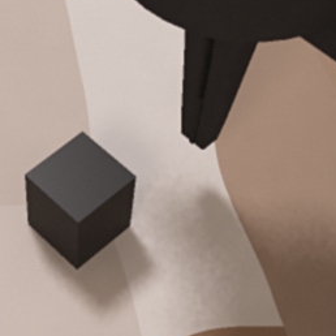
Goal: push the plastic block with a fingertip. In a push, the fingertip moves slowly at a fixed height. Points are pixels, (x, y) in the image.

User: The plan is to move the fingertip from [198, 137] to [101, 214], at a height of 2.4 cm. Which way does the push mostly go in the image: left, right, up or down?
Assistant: left

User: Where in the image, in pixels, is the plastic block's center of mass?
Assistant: [79, 201]

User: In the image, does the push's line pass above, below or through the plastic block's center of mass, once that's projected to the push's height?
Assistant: Below it

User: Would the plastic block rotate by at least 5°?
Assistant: Yes
